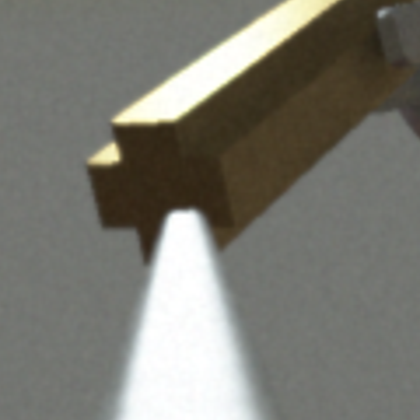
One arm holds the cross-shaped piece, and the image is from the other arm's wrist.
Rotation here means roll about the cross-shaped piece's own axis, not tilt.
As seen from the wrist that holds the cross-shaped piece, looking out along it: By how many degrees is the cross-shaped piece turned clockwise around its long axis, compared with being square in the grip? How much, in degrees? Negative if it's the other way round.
-10
